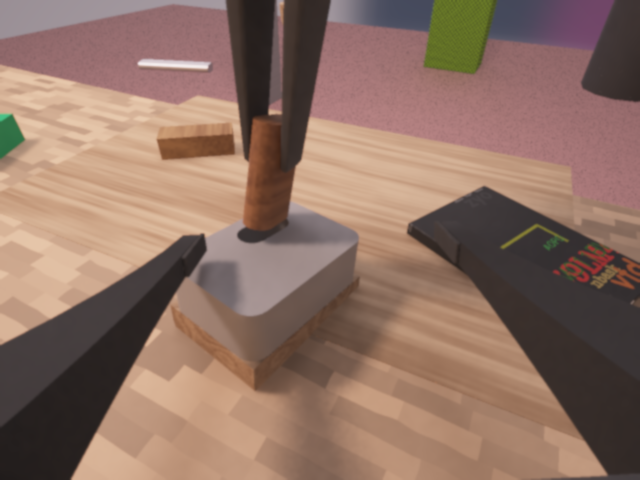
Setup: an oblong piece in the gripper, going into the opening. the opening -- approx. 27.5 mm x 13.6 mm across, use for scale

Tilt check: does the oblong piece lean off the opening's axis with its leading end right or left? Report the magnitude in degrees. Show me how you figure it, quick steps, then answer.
Leading end at (266, 218)
30 mm back along its center line: (274, 153)
If it were straight, that would be at (265, 155)
The difference has a component of 9.8 px right
At about 2.46 px/mm, that's 9.8 / 2.46 = 4.0 mm
Its tail end leans asin(4.0 / 30) = 8° that way, so its leading end points left
=> left, 8°

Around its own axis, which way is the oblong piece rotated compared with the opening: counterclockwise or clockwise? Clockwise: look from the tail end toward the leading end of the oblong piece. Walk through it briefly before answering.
Across its leading end, its midline runs from (253, 214) to (279, 223)
Matched to the opening, that would run from (255, 213) to (277, 224)
So it's rolled about 14° counterclockwise
=> counterclockwise

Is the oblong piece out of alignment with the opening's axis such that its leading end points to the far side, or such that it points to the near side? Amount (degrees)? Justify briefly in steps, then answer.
If it were straight, the oblong piece would be seen about 58° from end-on
It's seen about 66° from end-on
Its tail end leans 66 - 58 = 8° to the far side, so its leading end points to the near side
=> near side, 8°

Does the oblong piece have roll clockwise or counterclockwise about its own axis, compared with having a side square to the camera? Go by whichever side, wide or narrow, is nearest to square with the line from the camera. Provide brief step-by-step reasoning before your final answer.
Across its leading end, its midline runs from (253, 214) to (279, 223)
Square to the camera, that would run from (251, 216) to (281, 220)
So it's rolled about 27° clockwise
=> clockwise
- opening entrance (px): (263, 228)
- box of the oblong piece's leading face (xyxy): [242, 208, 287, 230]
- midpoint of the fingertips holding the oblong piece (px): (273, 163)
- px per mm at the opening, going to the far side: 1.2
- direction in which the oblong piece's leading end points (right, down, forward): [-0.18, 0.88, 0.44]
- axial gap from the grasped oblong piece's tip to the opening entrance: 4.9 mm
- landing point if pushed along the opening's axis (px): (266, 227)
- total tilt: 11°
